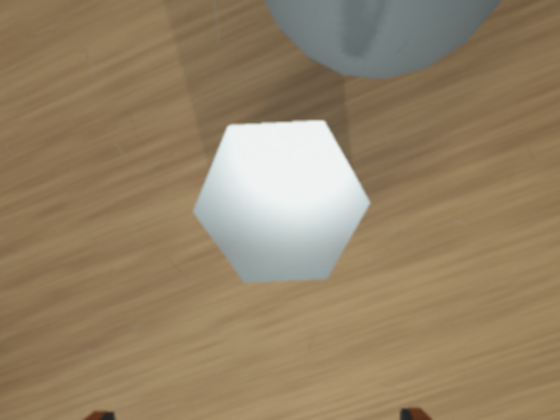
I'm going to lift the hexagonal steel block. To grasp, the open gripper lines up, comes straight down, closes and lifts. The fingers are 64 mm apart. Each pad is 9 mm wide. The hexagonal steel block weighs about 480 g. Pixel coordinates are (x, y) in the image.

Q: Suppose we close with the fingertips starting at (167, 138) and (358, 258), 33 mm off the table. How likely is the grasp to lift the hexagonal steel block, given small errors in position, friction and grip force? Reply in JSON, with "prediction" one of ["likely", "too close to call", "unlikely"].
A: {"prediction": "likely"}
